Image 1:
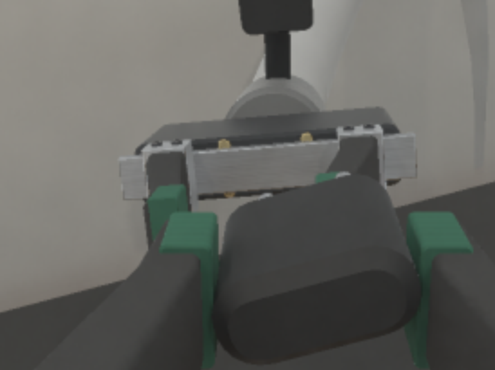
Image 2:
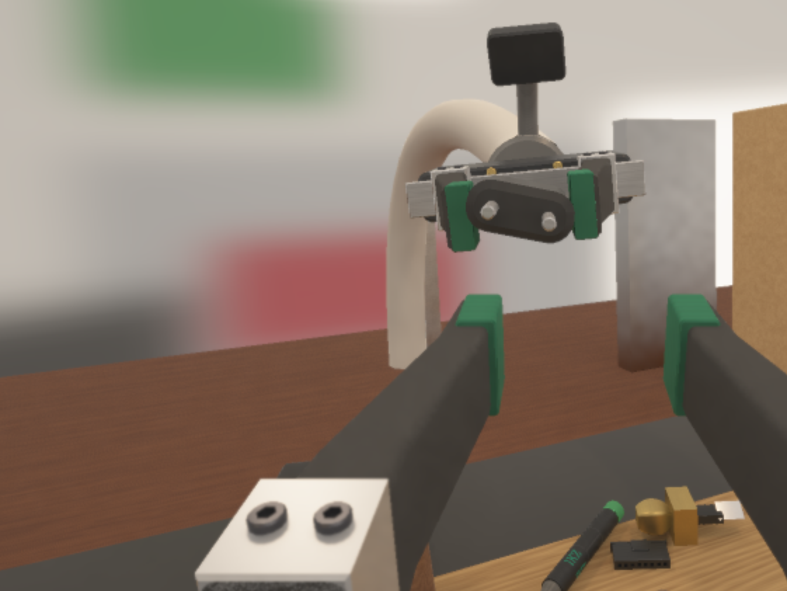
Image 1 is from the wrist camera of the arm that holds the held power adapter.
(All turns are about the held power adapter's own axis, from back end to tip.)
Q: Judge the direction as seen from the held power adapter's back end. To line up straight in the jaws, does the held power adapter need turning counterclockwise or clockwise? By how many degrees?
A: 17° clockwise

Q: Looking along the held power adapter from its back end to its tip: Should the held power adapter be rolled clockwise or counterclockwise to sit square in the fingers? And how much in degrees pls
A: 17° clockwise

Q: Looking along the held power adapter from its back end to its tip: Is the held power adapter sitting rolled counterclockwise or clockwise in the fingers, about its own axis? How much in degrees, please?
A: 17° counterclockwise

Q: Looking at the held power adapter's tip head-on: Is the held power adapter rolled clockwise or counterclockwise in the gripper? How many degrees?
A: 17° clockwise
